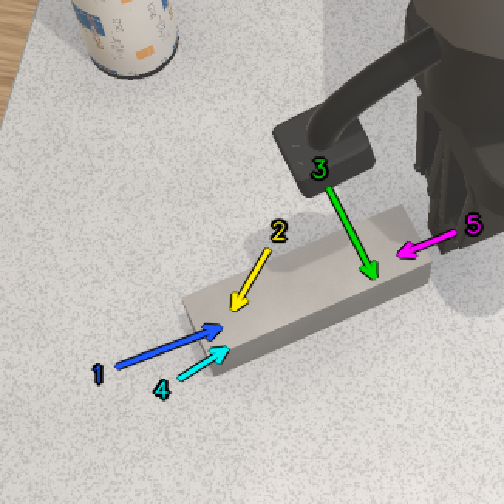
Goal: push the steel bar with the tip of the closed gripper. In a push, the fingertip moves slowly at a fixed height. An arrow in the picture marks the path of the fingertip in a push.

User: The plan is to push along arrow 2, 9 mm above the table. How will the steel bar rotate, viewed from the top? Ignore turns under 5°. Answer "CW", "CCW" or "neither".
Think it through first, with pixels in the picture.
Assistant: The push goes from [267, 250] to [234, 308].
In the picture, it goes mostly down.
The center of mass is at [308, 290].
The push's line passes left of the center of mass.
Pushing down, left of the center of mass, turns it counterclockwise.
Answer: CCW
